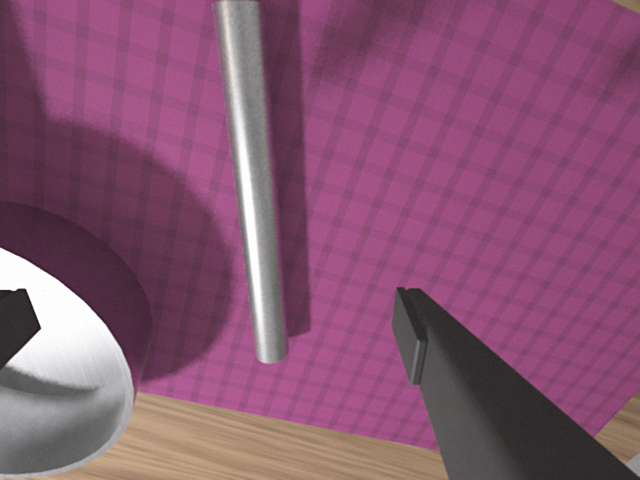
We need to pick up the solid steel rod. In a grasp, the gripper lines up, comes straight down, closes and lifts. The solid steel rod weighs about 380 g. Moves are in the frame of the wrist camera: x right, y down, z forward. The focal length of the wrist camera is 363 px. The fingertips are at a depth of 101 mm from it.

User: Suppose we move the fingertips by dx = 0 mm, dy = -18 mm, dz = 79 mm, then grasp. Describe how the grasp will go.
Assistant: It's held firmly, and lifts cleanly.

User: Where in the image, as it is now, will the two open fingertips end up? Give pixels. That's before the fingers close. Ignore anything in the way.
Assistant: (162, 240) and (361, 240)

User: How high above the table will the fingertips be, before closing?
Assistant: 7 mm

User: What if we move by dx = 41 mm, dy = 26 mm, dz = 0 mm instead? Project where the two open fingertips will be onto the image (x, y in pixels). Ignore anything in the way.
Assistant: (186, 403) and (538, 398)

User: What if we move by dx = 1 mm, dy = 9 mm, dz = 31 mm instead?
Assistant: (106, 316) and (379, 315)
